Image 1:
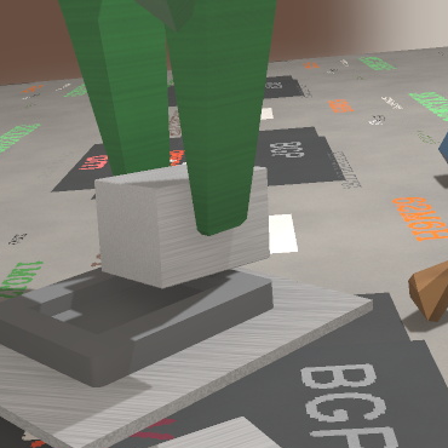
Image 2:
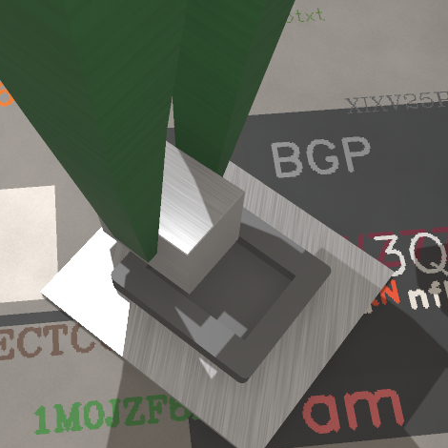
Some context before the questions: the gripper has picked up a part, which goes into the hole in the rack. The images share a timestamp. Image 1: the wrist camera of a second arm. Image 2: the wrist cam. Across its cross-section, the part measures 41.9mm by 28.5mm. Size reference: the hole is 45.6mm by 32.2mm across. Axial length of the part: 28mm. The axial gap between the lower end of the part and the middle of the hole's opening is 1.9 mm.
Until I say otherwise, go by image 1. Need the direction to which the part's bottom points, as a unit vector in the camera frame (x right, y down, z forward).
[0.05, 0.97, 0.23]

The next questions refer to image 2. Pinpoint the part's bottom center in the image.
(170,235)

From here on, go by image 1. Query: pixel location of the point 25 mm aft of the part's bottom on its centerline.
(182,182)

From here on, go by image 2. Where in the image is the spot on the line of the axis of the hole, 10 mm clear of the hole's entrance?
(223,258)

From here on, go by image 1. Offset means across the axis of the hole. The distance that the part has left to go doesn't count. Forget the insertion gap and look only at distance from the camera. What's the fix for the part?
Move it toward the camera.

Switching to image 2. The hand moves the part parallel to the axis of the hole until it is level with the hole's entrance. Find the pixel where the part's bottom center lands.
(170,238)

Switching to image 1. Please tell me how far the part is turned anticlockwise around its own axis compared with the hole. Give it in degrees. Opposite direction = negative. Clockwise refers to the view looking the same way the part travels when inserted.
-1

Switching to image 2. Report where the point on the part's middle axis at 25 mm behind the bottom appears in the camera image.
(165,192)

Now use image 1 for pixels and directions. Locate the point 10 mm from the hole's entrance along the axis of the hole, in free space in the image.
(124,261)

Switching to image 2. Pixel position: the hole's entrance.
(220,271)

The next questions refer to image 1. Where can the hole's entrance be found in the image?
(128,294)

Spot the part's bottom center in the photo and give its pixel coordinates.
(186,264)

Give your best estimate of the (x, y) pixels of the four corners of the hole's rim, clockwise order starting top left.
(28,307), (154,262), (226,281), (97,334)

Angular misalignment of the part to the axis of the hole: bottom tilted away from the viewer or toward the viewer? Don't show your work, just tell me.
toward

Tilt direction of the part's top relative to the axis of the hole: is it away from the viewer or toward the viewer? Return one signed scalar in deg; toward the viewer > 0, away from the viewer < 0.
-3

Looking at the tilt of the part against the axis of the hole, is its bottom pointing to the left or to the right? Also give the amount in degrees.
left, 2 degrees

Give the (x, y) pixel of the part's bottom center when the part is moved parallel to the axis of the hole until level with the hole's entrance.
(187,270)

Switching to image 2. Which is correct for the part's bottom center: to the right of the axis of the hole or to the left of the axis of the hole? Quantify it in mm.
left, 20 mm

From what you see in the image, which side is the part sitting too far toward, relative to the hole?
The left
